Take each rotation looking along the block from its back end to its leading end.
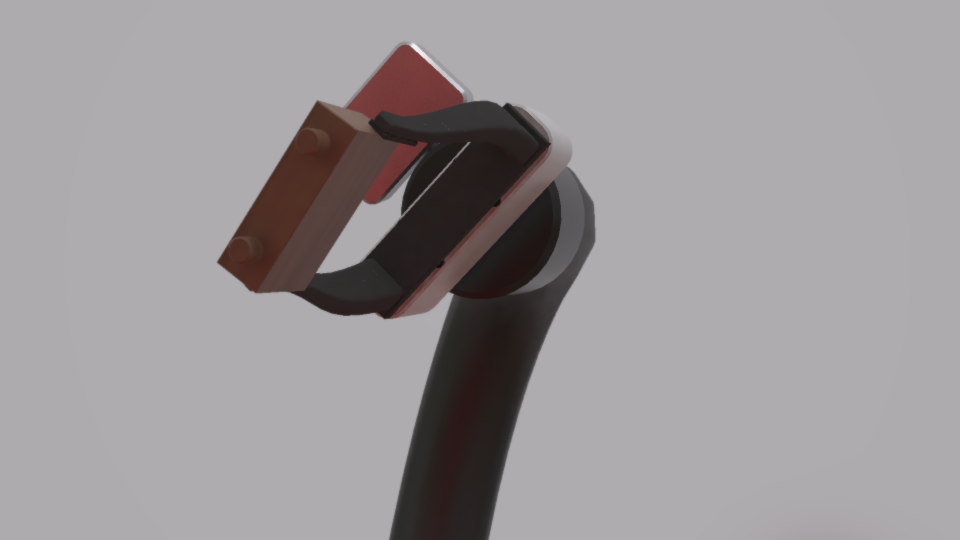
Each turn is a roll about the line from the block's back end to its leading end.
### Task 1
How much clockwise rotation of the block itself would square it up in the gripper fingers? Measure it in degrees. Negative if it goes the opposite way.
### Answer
-9
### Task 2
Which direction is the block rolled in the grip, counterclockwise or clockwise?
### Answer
clockwise
